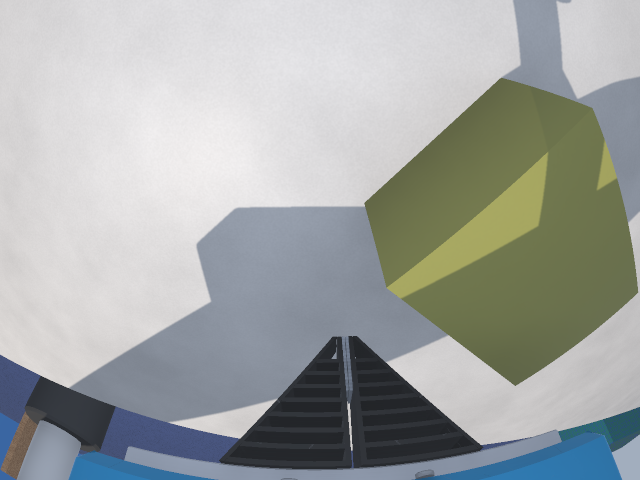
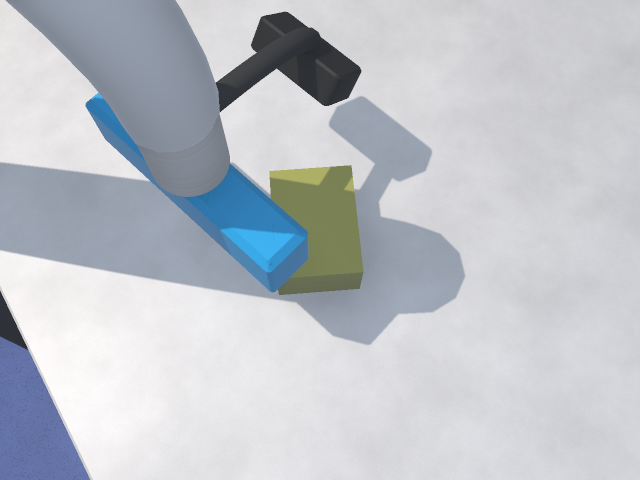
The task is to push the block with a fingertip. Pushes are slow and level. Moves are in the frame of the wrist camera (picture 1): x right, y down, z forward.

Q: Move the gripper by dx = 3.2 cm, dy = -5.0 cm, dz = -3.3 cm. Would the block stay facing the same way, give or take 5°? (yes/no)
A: no

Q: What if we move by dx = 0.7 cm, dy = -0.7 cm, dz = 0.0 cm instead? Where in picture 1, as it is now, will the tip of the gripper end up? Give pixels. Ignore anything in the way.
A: (363, 326)

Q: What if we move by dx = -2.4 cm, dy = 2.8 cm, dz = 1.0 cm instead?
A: (285, 397)
